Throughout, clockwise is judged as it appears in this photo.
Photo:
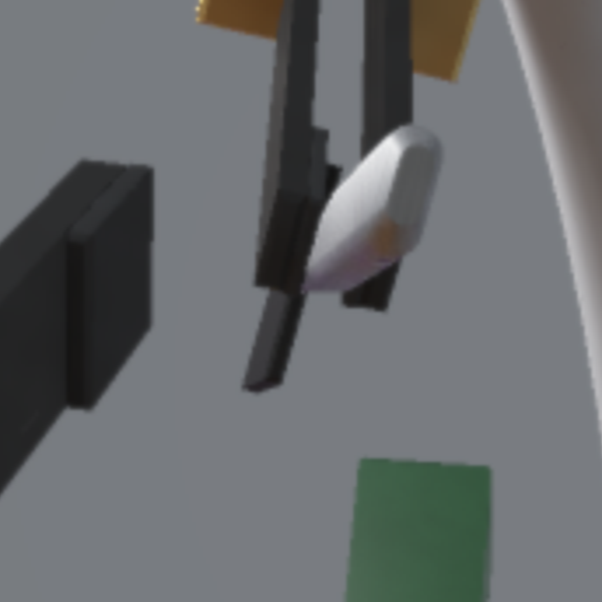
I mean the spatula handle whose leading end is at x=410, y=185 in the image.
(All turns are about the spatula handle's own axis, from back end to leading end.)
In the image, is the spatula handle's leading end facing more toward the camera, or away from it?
Toward
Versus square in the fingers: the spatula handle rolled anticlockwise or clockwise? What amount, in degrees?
Clockwise, 5°
